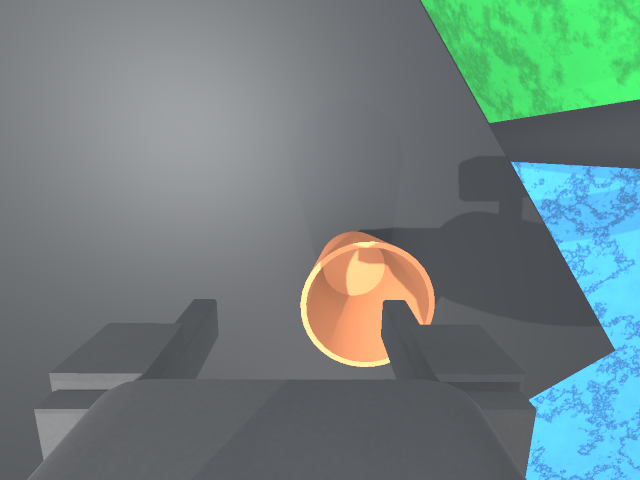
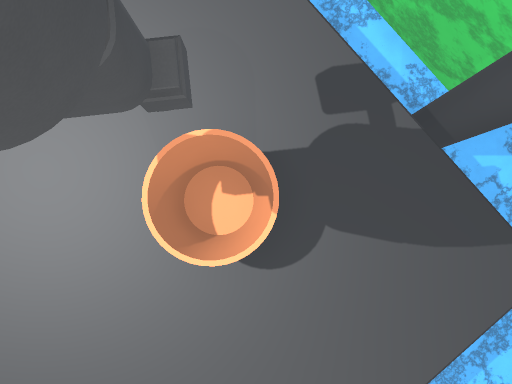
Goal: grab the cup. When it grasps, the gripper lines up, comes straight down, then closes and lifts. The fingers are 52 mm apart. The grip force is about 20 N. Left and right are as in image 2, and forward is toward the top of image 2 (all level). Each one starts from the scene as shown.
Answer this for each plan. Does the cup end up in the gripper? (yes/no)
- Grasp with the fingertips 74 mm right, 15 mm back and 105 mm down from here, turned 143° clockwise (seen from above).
no
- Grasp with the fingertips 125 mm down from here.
no
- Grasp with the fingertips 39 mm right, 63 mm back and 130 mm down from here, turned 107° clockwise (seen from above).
yes
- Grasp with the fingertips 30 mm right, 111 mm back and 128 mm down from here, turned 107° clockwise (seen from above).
no
